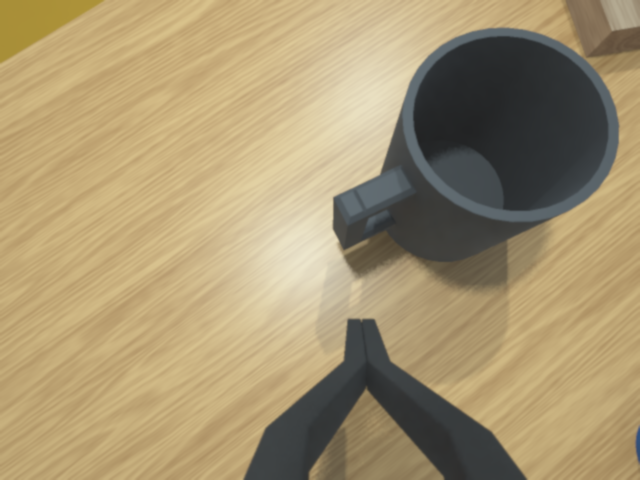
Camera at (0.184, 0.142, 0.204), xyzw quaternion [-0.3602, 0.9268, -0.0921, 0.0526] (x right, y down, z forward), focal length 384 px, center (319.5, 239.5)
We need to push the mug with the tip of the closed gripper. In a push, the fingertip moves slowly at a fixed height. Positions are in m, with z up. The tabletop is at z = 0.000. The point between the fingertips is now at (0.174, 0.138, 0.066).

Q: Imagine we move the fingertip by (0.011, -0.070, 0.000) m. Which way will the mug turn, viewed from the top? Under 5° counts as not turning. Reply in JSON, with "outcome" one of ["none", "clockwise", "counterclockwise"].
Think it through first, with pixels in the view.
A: The push goes from (360, 332) to (463, 171).
In the view, it goes mostly up.
The center of mass is at (450, 178). Projected to the push's height, it's at (474, 149).
The push's line passes through the center of mass.
Pushing up, through the center of mass, slides it with almost no turn.
Answer: {"outcome": "none"}

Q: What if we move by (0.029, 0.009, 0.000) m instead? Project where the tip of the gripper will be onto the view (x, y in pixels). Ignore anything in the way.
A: (283, 295)

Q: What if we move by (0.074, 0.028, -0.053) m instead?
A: (205, 268)

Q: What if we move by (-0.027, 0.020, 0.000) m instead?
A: (381, 435)

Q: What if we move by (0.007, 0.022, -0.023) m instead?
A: (307, 359)

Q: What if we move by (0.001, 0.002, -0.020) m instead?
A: (352, 333)

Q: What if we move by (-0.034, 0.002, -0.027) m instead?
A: (416, 392)

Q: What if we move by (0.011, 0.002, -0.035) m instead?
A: (333, 316)
